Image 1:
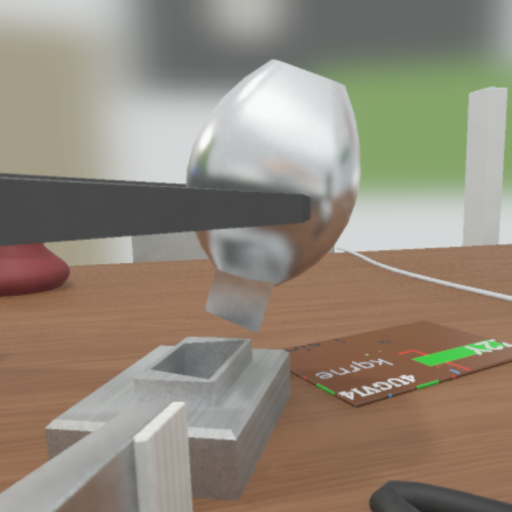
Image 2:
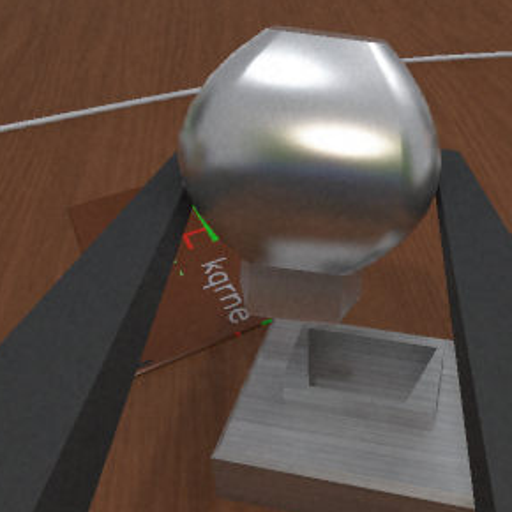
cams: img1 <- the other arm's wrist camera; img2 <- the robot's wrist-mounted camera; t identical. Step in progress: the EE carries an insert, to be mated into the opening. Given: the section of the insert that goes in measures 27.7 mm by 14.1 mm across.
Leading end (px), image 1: (236, 306)
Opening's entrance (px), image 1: (198, 356)
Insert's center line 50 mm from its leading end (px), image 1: (296, 116)
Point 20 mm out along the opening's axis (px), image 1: (193, 273)
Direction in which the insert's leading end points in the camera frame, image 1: [-0.32, 0.90, 0.30]
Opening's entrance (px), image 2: (364, 364)
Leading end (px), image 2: (295, 306)
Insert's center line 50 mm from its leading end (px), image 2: (322, 79)
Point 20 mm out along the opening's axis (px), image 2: (363, 293)
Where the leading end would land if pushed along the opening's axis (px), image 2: (297, 335)
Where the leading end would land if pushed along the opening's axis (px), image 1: (238, 338)

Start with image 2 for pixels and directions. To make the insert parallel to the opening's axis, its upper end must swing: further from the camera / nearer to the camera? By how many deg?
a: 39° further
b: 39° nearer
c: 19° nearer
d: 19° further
c

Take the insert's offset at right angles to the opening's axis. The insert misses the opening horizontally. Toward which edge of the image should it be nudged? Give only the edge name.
right

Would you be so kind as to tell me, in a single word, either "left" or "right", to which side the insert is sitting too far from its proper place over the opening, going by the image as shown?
left

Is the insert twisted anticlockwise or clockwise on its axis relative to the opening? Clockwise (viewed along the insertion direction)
Anticlockwise

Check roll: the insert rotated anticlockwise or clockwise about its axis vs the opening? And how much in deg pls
Anticlockwise, 10°

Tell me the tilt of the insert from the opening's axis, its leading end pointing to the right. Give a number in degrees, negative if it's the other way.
-9

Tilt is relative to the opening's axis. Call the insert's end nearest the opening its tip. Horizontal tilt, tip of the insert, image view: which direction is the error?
Left

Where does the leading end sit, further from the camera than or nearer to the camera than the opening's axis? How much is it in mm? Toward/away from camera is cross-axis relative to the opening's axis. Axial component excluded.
Further, 9.4 mm

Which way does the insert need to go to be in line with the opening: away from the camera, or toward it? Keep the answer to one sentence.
It needs to go toward the camera.
